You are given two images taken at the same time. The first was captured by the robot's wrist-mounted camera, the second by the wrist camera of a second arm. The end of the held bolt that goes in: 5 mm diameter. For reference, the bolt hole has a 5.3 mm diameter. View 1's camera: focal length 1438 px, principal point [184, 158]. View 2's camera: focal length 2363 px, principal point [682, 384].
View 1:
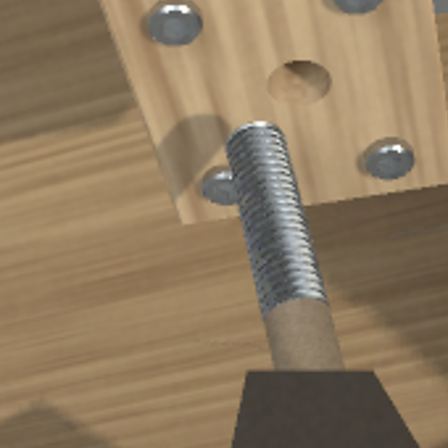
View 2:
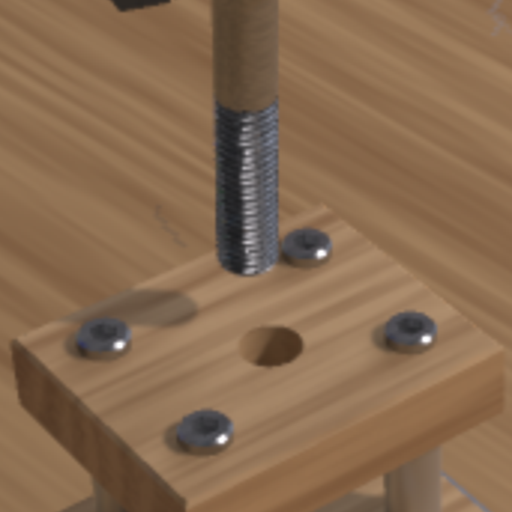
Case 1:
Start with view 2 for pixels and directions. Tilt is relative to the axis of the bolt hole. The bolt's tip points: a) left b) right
a

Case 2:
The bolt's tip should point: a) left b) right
b

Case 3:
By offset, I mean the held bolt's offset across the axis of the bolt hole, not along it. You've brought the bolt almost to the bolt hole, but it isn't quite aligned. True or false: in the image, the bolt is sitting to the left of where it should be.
True

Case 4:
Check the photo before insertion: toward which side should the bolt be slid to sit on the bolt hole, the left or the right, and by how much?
The right, 1.4 mm

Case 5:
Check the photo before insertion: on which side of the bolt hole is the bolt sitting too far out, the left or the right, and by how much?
The left, 1.4 mm

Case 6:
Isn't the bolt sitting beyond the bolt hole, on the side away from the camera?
Yes

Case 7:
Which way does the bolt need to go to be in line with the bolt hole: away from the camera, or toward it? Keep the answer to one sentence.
It needs to go toward the camera.

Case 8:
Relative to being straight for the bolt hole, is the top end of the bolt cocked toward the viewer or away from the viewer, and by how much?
Toward the viewer, 7°
